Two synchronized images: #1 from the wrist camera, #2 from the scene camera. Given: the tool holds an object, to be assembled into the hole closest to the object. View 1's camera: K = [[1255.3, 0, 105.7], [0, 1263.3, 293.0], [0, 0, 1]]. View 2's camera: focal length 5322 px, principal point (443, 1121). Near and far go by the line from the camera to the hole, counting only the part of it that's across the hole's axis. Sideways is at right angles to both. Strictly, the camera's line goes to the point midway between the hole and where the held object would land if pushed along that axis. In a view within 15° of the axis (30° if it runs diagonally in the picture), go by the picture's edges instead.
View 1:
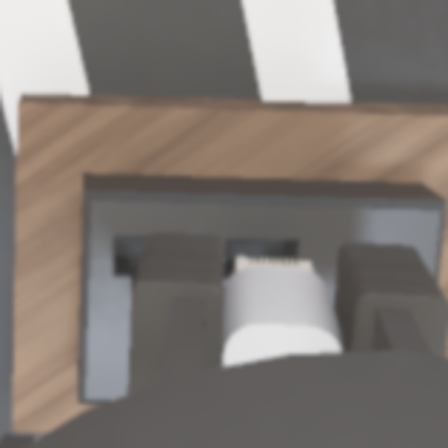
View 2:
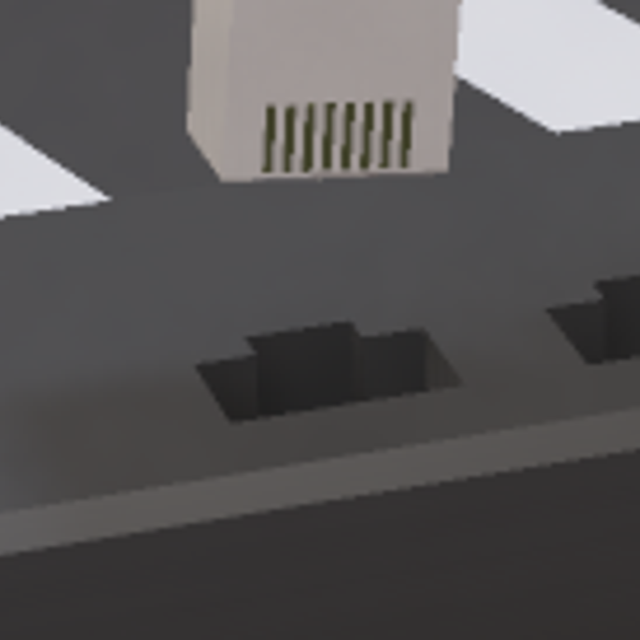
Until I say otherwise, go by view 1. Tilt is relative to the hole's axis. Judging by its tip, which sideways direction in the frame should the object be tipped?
Left
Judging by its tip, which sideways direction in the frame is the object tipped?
Right
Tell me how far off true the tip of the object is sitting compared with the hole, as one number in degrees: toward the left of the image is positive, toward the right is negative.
-5.5°
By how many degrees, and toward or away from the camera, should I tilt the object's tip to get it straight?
3.4 degrees, toward the camera.
